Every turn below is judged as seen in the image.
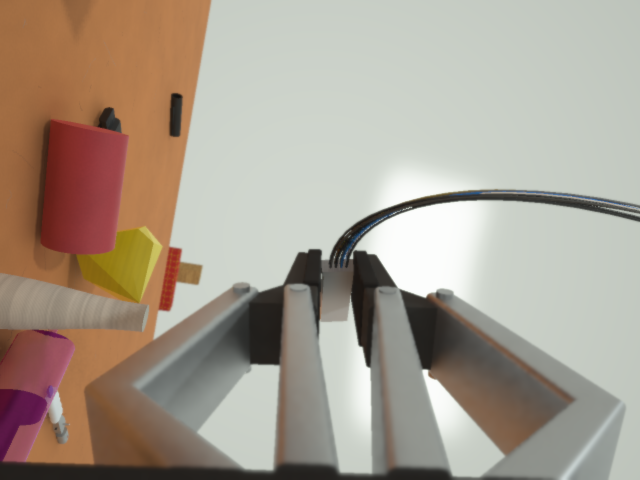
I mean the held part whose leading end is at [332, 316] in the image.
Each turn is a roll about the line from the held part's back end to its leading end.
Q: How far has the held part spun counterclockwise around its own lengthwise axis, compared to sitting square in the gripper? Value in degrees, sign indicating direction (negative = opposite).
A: 7.0
